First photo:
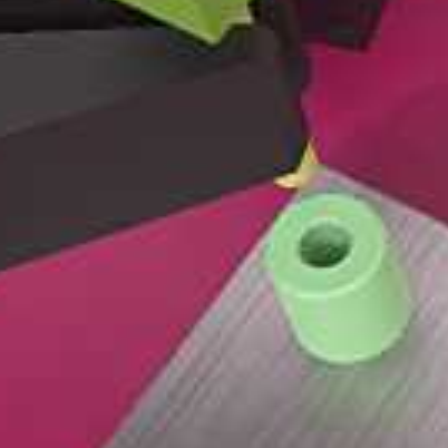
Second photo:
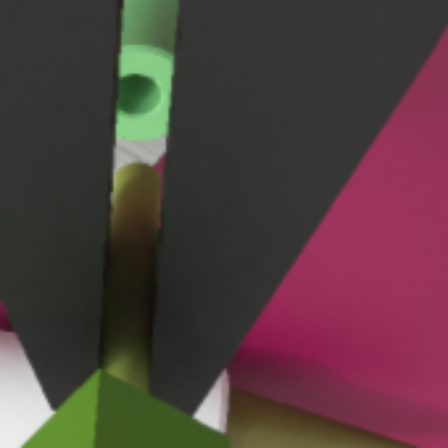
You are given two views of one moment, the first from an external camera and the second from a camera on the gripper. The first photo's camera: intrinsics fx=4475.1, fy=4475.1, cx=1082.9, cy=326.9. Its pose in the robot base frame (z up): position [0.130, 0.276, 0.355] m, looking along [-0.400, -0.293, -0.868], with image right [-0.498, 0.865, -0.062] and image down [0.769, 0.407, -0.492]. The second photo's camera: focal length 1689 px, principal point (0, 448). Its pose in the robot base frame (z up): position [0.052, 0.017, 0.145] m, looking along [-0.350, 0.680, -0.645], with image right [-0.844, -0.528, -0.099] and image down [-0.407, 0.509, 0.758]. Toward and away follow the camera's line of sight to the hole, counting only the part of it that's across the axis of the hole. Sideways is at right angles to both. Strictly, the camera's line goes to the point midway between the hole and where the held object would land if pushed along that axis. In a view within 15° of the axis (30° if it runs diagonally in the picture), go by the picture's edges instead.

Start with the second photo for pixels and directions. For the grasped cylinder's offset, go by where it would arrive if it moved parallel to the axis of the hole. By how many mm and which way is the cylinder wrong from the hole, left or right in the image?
0.7 mm right
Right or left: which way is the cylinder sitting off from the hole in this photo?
right
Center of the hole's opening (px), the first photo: (324, 243)
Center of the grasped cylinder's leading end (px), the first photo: (294, 166)
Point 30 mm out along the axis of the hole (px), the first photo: (247, 58)
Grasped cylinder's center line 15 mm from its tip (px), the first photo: (250, 72)
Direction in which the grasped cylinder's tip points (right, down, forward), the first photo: [0.09, 0.49, 0.87]
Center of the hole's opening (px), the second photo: (136, 96)
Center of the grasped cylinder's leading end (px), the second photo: (137, 180)
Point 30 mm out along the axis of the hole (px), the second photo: (118, 329)
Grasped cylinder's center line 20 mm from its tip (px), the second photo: (126, 340)
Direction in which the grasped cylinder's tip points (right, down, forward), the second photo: [0.10, -0.74, 0.67]
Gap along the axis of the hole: 11.8 mm
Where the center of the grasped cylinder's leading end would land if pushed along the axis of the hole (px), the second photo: (143, 96)
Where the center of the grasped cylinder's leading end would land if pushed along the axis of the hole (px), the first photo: (323, 236)
